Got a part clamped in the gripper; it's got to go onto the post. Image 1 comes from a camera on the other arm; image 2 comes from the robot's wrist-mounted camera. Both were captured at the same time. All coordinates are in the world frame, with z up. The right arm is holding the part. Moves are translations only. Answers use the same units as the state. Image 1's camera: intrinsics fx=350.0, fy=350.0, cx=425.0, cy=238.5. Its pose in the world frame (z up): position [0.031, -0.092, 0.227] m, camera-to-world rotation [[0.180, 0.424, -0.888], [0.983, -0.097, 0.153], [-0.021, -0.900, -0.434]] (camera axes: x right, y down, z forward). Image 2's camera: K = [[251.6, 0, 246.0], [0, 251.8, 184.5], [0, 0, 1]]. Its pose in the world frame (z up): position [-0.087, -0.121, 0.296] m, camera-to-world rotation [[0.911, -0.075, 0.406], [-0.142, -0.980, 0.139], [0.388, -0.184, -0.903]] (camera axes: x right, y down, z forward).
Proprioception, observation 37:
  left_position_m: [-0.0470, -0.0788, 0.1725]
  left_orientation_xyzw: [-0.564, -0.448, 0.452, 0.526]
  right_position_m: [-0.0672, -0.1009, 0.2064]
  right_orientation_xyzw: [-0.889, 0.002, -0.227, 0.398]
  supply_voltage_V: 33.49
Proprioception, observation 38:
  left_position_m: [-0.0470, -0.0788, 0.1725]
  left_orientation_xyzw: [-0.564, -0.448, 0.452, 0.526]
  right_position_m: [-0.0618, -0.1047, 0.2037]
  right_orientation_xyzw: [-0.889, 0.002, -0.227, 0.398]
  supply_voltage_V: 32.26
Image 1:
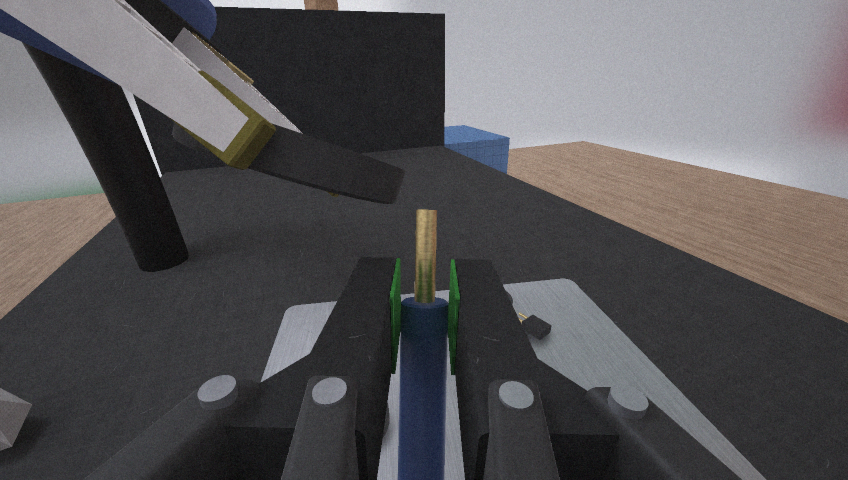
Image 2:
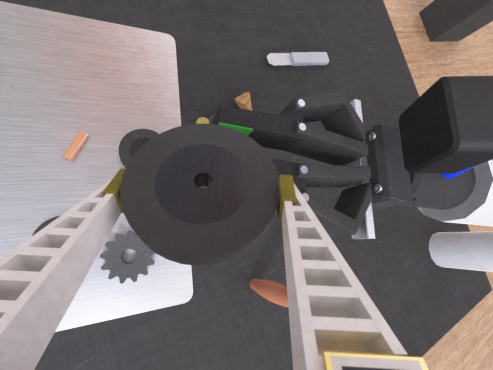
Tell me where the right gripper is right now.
[-0.0618, -0.1047, 0.2037]
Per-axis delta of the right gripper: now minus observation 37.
[0.0054, -0.0038, -0.0027]
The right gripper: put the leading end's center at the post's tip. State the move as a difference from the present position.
[0.0059, 0.0331, -0.0112]
